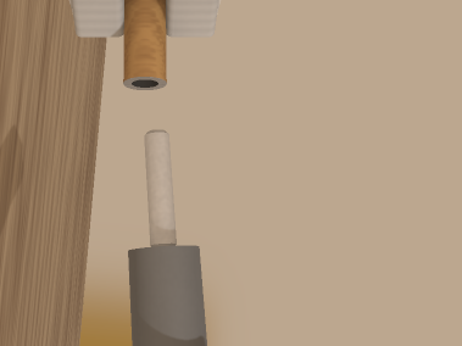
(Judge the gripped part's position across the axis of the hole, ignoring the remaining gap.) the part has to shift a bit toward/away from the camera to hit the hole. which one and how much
toward, 2.8 mm
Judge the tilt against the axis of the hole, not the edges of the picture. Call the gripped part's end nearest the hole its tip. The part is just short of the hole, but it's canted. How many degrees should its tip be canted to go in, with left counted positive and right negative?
-3°
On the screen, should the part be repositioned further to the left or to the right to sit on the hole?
It should be repositioned further to the left.
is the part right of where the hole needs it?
yes
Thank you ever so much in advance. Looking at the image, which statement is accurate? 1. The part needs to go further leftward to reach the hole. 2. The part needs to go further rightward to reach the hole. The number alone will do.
1
